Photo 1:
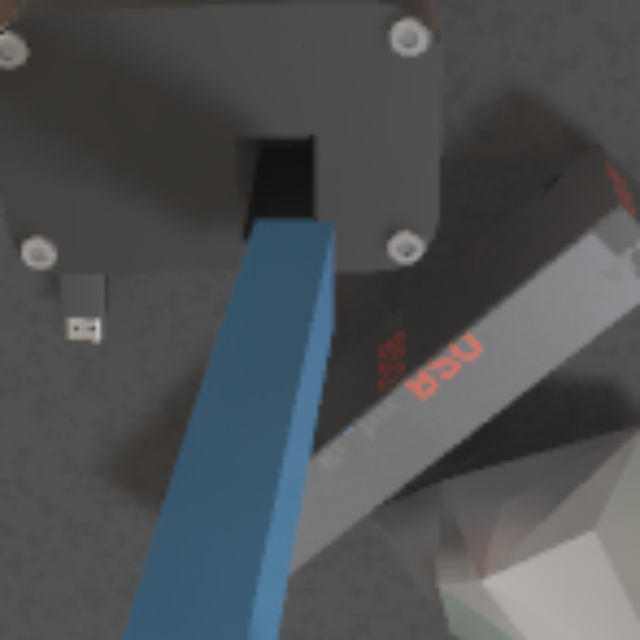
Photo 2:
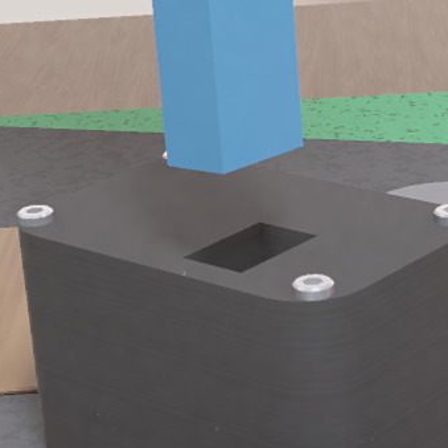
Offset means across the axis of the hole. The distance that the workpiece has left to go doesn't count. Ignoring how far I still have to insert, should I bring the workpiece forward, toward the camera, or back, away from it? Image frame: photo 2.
I should bring it back.
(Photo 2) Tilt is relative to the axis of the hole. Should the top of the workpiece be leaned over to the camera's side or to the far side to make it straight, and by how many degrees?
To the camera's side, 4 degrees.
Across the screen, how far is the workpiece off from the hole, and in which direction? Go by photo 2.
1.4 mm to the left
